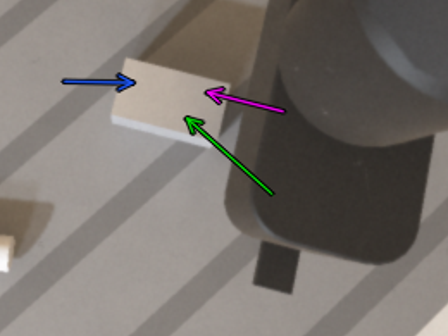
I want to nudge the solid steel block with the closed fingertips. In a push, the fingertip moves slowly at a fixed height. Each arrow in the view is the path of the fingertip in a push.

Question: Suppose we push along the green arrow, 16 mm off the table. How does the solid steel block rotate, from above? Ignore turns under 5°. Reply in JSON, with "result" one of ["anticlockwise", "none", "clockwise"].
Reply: {"result": "none"}
